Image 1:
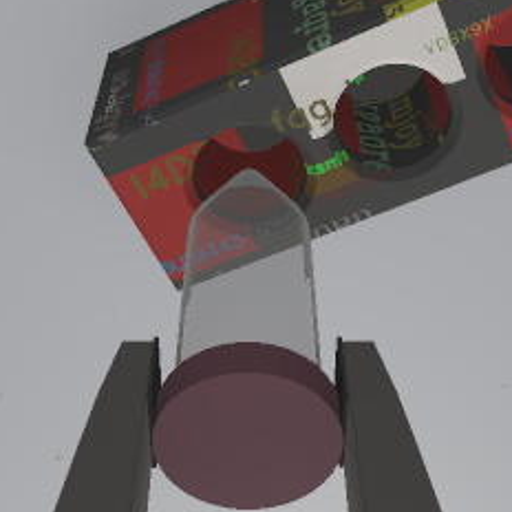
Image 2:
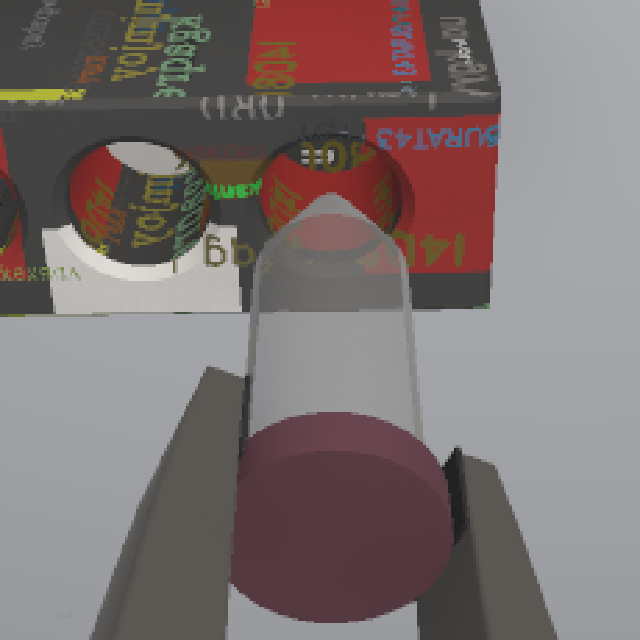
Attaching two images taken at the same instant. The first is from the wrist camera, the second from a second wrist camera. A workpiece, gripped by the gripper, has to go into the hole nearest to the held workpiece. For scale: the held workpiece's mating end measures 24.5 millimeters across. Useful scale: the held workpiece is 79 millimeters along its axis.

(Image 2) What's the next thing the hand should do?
It's lined up and straight, so guide it straight in.
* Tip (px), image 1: (249, 181)
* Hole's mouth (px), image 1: (249, 180)
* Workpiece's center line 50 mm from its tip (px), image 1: (248, 326)
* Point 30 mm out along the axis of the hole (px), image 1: (249, 260)
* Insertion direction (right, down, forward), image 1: [0.00, -0.56, 0.83]
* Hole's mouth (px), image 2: (330, 208)
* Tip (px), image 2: (330, 208)
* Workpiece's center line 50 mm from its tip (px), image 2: (331, 392)
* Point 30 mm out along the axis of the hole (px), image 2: (330, 308)
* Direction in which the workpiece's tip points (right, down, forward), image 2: [0.00, -0.56, 0.83]
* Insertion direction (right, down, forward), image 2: [0.00, -0.56, 0.83]
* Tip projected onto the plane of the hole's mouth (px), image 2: (330, 208)
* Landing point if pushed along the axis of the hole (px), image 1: (249, 180)
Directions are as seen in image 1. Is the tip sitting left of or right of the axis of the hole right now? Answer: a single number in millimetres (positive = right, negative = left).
-0.1
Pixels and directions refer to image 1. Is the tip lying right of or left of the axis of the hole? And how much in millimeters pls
Left, 0.1 mm
